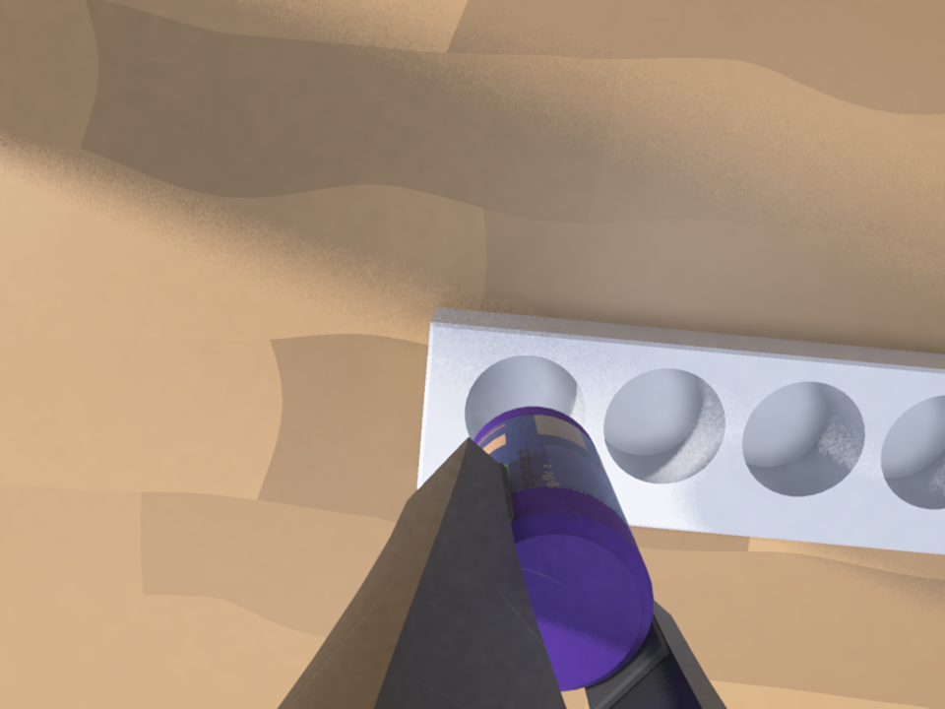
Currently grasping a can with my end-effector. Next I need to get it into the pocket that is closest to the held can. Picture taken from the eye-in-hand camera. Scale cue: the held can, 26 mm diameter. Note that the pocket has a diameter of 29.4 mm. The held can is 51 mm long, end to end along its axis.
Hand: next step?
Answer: It's lined up and straight, so slide it straight in.
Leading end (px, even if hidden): (531,466)
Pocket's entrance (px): (525,414)
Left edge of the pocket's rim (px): (465,424)
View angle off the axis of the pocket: 18°
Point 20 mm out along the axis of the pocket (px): (530,442)
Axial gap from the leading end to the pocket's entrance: 34.0 mm
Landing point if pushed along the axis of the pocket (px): (522,414)
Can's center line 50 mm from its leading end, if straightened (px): (555,610)
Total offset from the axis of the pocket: 0.5 mm
